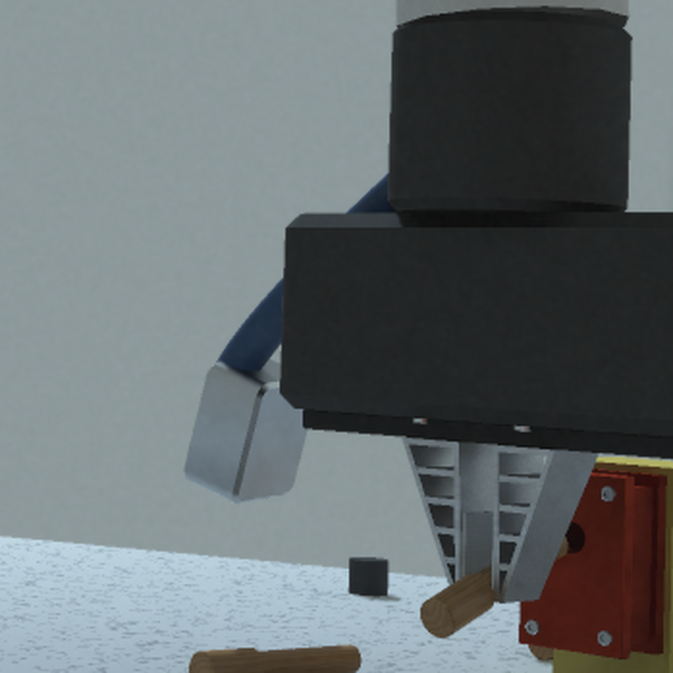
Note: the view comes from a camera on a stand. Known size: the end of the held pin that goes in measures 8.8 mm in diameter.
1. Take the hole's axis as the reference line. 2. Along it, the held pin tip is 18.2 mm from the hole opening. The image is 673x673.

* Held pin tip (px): (554, 542)
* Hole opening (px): (571, 537)
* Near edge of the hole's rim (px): (585, 536)
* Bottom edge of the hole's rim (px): (573, 553)
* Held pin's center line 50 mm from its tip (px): (458, 604)
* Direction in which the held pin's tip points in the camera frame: [0.68, -0.22, 0.70]
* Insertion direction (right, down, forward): [0.71, 0.08, 0.70]
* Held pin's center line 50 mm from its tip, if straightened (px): (452, 550)
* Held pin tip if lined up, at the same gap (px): (536, 540)
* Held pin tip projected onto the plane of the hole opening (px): (589, 540)
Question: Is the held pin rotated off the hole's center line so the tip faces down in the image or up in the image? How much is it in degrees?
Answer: Up, 17°
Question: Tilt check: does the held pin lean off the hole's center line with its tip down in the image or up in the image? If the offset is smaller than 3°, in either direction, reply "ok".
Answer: Up
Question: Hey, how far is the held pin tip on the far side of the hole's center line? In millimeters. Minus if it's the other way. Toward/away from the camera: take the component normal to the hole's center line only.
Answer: -5.9
